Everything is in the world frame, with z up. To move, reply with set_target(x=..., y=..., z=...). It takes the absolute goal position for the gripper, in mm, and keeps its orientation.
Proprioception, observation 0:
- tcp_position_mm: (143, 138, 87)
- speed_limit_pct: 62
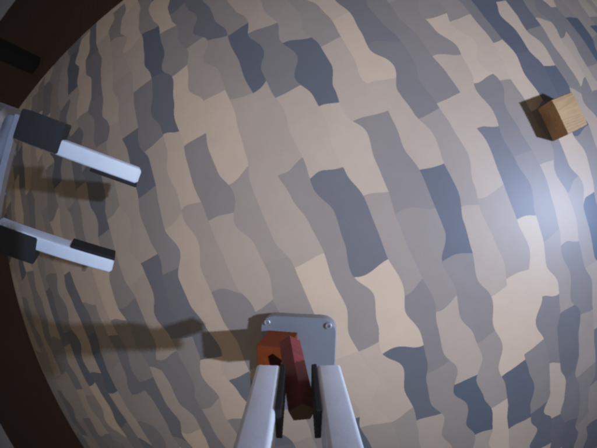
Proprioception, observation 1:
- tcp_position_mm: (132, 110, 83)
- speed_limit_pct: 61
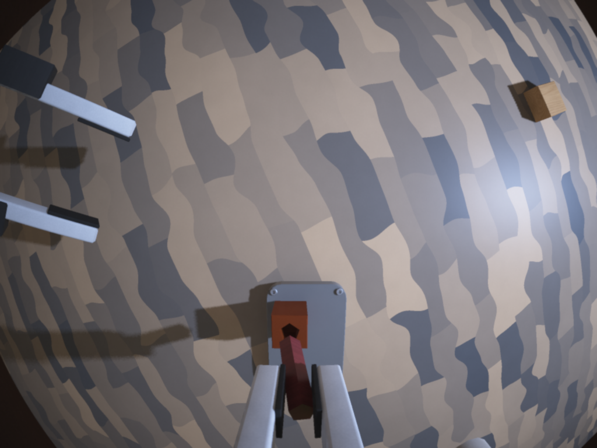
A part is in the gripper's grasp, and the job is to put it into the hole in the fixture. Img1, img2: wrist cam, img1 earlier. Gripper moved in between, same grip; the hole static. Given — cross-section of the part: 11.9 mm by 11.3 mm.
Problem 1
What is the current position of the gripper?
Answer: (132, 110, 83)
